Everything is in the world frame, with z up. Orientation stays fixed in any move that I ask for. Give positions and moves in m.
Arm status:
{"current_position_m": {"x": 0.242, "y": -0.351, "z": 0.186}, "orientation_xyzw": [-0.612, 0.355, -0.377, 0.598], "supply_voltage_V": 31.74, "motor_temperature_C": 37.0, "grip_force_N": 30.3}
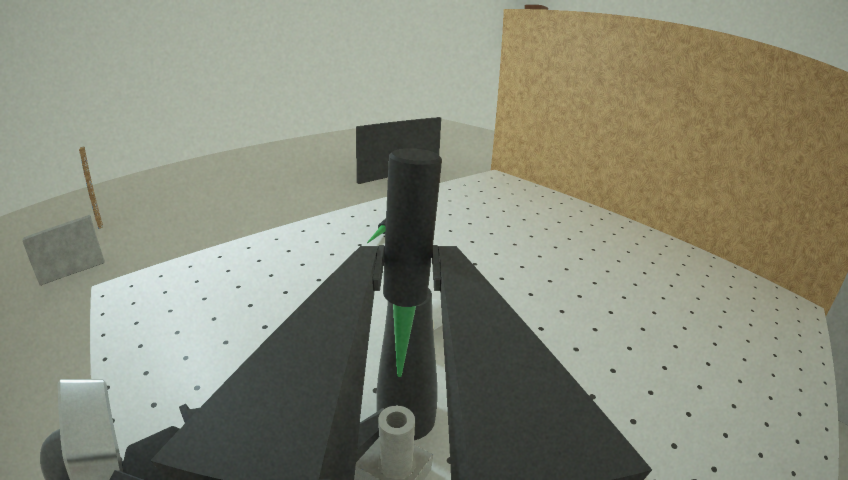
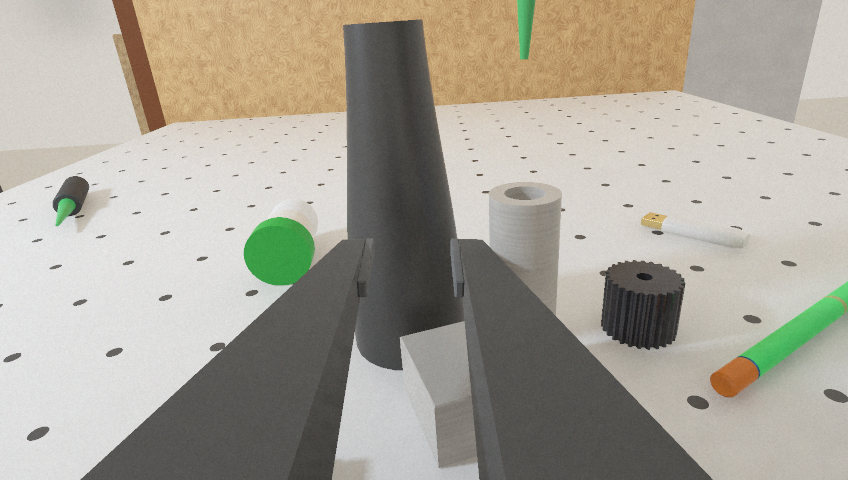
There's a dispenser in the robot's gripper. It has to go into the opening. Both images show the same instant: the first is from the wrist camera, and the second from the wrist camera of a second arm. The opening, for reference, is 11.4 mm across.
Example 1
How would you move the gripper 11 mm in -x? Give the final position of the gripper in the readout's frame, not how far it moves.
{"x": 0.231, "y": -0.351, "z": 0.186}
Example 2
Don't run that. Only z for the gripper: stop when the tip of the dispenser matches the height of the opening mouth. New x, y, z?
{"x": 0.242, "y": -0.351, "z": 0.151}
